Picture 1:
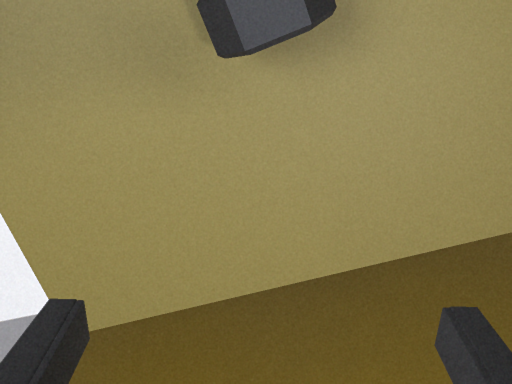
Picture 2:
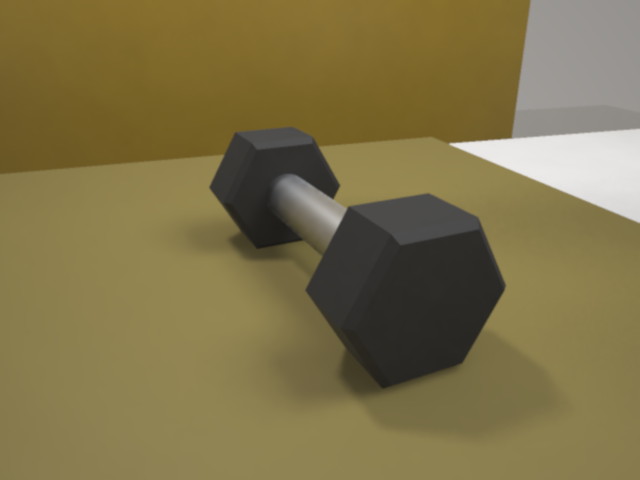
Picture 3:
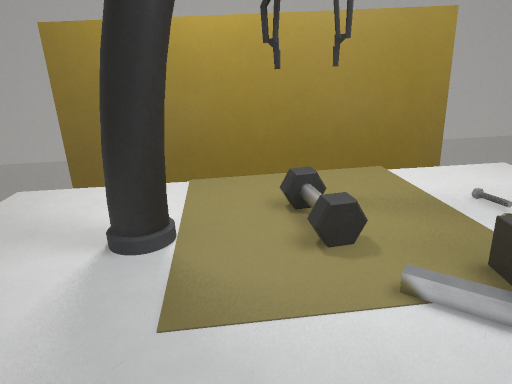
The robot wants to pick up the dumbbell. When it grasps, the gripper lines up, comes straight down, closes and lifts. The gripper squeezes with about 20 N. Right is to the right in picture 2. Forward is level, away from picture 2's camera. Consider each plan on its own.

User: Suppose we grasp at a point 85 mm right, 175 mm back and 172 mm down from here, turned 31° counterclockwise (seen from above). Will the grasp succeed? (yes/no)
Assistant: no

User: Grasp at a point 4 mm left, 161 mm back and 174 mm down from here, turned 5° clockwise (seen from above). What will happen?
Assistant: A finger hits the dumbbell on the way in.
